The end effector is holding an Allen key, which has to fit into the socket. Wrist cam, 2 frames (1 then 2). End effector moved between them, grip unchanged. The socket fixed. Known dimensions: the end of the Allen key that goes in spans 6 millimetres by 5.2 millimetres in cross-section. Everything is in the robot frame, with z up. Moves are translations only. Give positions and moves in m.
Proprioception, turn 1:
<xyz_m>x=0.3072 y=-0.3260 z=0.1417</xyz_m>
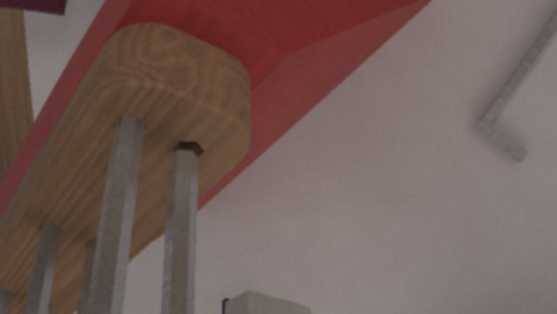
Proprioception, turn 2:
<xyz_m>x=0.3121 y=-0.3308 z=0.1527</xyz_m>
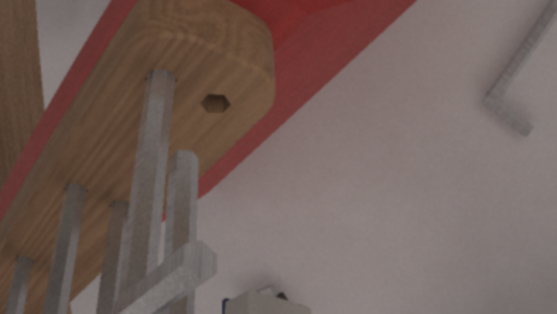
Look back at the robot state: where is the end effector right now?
x=0.3121 y=-0.3308 z=0.1527
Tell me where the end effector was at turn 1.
x=0.3072 y=-0.3260 z=0.1417
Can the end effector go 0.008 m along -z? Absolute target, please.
x=0.3121 y=-0.3308 z=0.1447
